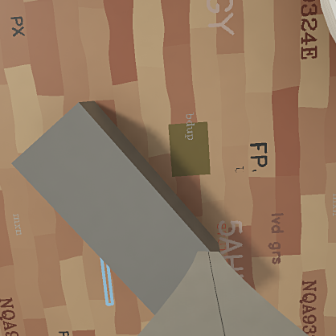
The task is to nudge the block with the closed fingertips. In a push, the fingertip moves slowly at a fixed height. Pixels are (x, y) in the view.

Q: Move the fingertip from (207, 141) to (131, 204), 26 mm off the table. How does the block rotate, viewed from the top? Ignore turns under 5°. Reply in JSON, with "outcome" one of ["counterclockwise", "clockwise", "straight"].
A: {"outcome": "straight"}
